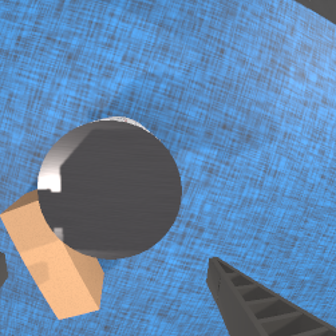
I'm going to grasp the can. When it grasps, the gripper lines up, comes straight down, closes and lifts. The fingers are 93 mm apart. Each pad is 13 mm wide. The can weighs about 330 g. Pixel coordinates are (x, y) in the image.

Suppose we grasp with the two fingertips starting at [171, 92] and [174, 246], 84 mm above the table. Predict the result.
It slips out as the fingers close.
